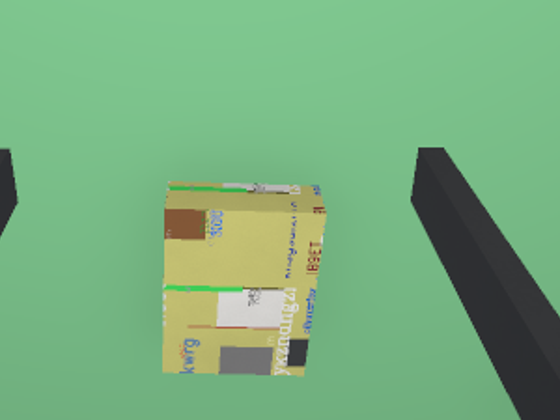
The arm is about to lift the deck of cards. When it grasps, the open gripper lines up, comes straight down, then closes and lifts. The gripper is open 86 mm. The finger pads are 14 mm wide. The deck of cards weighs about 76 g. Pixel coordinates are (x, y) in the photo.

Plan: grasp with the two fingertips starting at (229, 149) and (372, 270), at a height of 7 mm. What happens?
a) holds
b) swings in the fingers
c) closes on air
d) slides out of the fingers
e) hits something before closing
d
